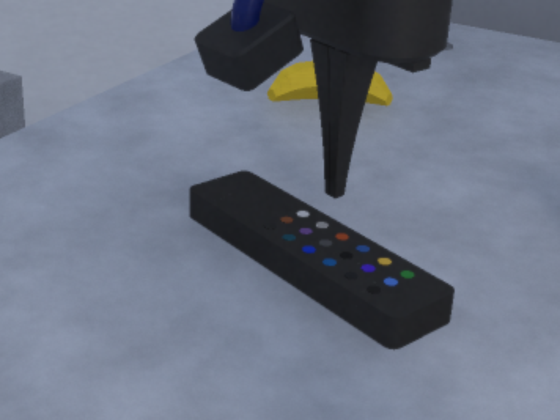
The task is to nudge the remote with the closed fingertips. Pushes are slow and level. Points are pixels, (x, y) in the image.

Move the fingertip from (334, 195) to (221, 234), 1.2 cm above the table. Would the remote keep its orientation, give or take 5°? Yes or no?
No

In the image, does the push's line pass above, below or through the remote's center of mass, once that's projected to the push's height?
Above it

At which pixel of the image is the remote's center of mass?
(309, 248)

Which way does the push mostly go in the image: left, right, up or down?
left
